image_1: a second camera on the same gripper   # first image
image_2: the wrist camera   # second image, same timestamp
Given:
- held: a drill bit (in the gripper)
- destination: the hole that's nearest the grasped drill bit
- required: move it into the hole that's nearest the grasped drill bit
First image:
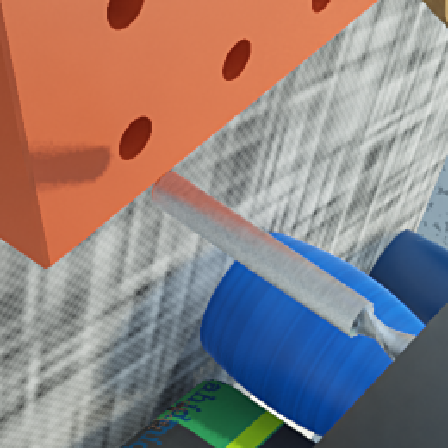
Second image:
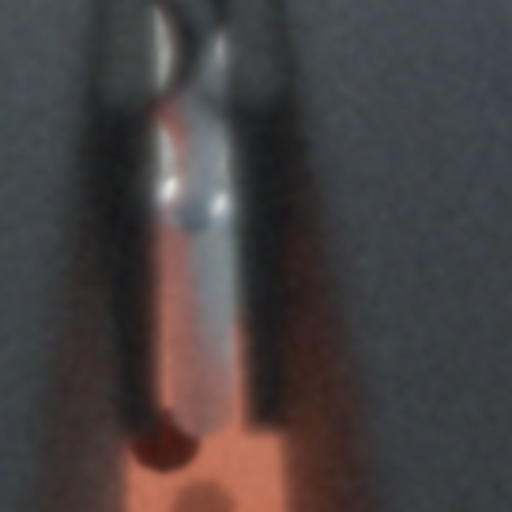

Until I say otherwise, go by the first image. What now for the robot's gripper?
Move the drill bit 2.5 mm toward the top of the picture and 0.6 mm nearer to the camera. Then push it straight in.
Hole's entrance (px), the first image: (135, 138)
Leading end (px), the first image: (162, 186)
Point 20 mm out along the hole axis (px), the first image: (304, 250)
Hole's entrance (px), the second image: (164, 439)
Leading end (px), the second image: (203, 411)
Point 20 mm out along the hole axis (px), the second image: (153, 273)
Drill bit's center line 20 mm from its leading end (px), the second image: (196, 237)
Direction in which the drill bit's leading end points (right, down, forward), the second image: [0.03, 0.57, 0.82]
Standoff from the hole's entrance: 4.5 mm
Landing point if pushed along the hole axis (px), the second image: (204, 445)
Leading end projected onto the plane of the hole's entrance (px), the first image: (124, 161)
